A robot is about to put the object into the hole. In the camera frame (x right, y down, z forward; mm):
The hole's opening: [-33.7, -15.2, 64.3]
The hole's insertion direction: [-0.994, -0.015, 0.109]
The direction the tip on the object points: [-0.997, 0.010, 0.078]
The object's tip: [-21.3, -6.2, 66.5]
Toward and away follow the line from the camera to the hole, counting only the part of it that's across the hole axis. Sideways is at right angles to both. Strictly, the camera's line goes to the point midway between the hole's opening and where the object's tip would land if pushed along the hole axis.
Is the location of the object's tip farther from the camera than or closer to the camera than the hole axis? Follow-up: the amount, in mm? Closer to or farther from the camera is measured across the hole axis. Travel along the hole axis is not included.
2.0 mm farther
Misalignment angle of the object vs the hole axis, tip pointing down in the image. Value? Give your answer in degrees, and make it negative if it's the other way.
1
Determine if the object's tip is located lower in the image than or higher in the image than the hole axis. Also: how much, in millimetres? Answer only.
9.3 mm lower
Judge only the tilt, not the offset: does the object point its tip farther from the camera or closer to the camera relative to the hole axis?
Closer
